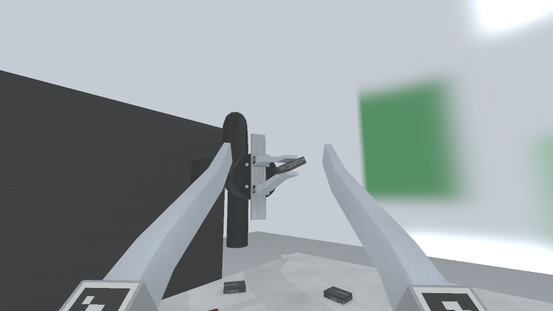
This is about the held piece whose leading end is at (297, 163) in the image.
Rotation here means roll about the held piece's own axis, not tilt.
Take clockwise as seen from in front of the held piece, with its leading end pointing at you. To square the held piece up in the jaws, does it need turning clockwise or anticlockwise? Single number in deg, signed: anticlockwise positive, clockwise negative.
-25
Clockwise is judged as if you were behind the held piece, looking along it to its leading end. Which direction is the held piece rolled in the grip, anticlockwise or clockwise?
Clockwise
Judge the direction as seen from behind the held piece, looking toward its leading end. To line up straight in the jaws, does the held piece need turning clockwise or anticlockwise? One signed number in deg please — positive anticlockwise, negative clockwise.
25
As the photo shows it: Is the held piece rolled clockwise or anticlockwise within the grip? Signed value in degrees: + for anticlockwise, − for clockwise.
25
